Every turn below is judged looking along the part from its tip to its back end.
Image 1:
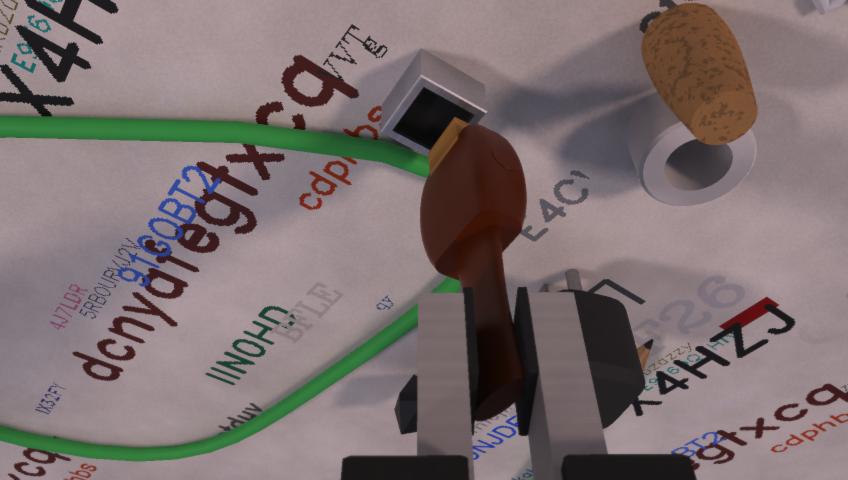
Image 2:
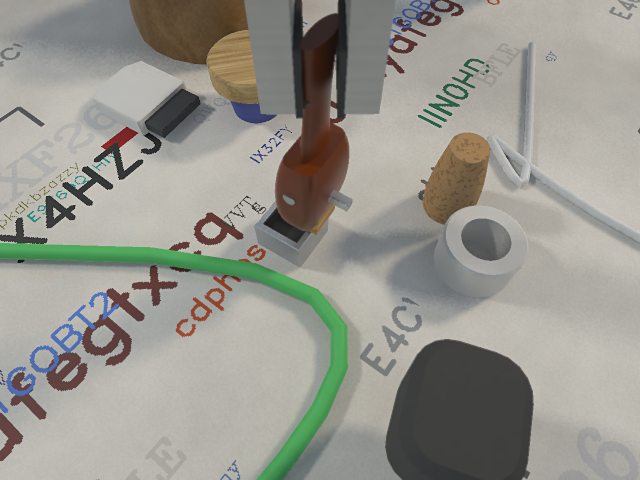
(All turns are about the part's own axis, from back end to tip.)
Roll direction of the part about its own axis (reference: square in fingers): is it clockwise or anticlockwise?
Anticlockwise
